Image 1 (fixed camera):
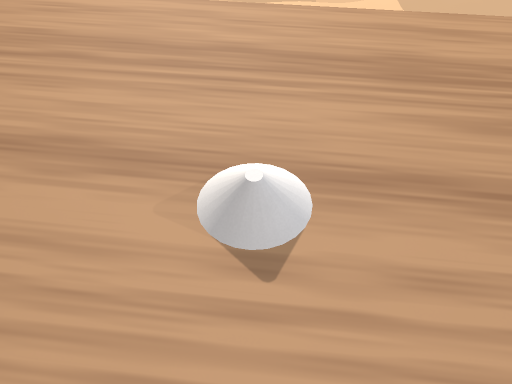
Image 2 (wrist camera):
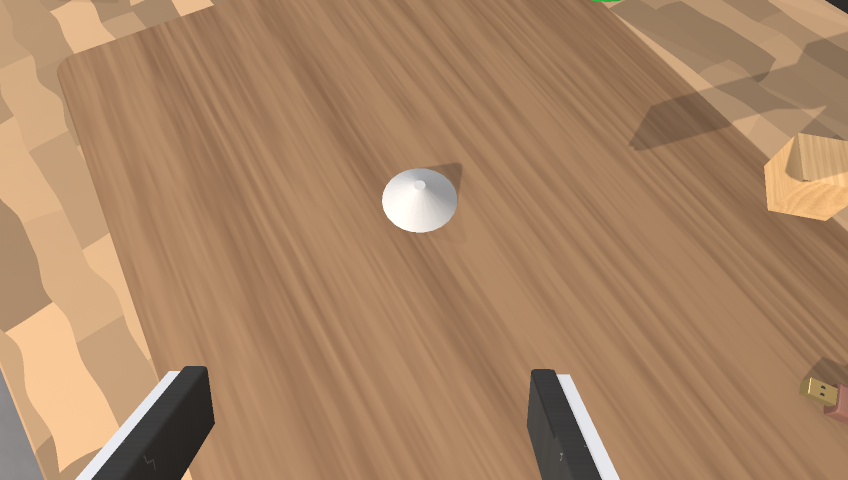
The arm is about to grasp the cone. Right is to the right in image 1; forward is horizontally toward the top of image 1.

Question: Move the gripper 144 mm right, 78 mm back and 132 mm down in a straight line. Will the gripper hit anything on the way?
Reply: Yes
